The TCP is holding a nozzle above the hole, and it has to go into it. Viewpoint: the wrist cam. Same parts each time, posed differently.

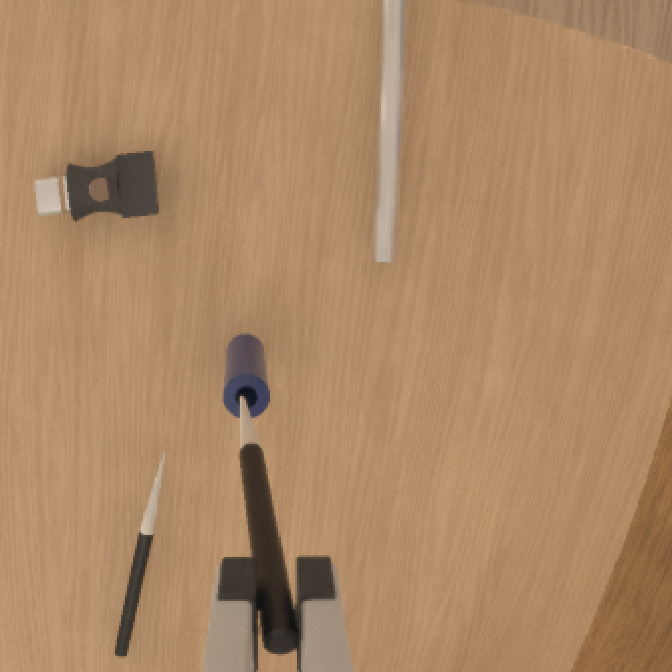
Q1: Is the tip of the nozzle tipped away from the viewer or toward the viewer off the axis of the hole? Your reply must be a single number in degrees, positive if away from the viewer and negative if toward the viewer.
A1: -4
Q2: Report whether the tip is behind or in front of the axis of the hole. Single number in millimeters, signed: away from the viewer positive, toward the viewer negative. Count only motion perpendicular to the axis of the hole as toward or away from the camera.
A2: 0.0
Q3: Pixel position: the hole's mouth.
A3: (246, 397)
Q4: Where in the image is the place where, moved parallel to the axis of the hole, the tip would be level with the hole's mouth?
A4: (242, 397)
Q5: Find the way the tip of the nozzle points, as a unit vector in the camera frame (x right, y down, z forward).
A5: [-0.10, -0.46, 0.88]

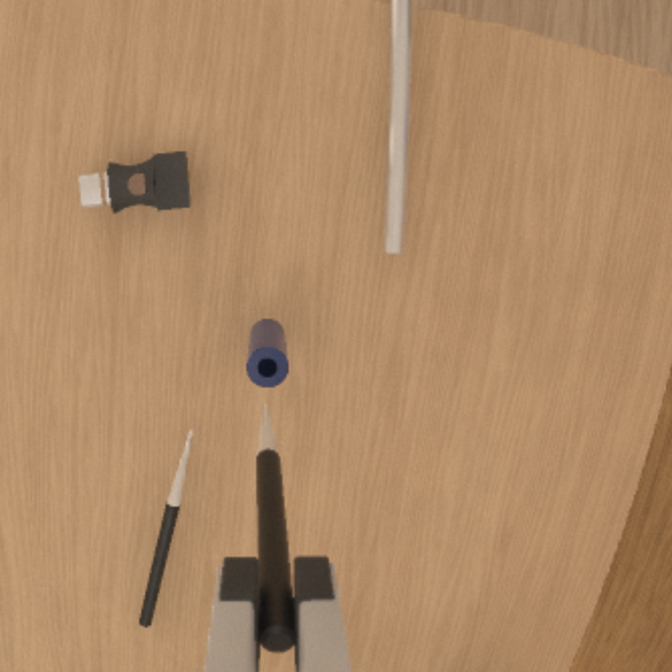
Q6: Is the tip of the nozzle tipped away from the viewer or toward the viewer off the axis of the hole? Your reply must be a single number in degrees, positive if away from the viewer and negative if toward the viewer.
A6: -4
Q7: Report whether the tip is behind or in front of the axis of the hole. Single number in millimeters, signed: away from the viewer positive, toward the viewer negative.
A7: 6.0
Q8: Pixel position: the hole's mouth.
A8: (267, 367)
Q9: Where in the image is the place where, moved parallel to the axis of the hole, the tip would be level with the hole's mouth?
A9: (265, 382)
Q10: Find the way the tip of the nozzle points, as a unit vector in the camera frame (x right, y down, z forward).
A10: [-0.03, -0.43, 0.90]
